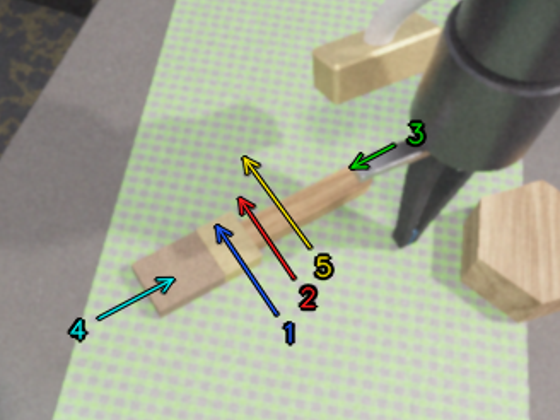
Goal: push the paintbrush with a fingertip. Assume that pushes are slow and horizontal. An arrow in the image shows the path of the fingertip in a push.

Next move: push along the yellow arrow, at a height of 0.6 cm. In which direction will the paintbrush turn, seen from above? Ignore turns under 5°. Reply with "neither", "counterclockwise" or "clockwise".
counterclockwise
